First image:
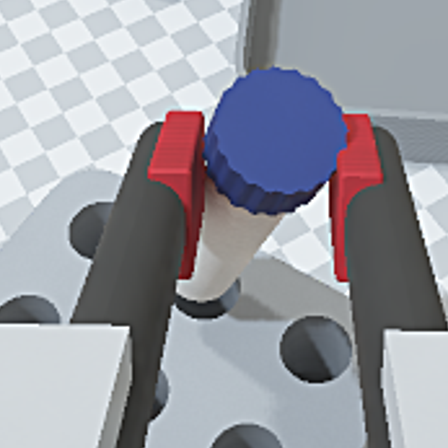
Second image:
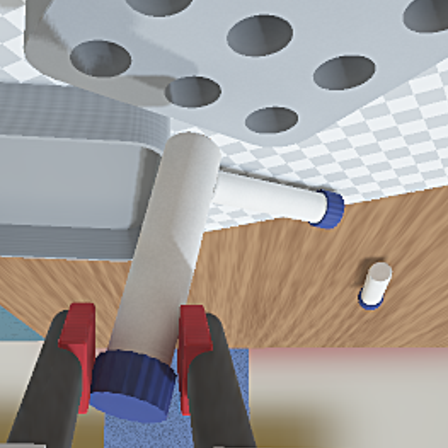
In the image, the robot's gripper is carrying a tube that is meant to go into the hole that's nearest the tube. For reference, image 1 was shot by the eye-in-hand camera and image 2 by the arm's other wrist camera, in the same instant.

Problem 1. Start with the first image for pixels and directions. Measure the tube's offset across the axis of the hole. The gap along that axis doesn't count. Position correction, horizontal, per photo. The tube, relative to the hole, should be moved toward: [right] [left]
Right
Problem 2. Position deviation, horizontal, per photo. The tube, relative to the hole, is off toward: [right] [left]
Left
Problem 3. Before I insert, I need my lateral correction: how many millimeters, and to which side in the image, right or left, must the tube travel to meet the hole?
1 mm, right
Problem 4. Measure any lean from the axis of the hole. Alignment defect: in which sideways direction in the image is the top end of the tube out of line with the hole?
Right
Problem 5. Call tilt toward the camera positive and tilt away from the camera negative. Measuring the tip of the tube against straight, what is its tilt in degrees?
-14°
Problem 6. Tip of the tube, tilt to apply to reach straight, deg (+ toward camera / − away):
14°
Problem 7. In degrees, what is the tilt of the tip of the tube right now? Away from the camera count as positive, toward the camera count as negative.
+14°
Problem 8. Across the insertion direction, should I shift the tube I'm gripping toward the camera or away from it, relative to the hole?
I should shift it away from the camera.
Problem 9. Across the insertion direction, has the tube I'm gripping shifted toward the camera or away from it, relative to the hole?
It has shifted toward the camera.
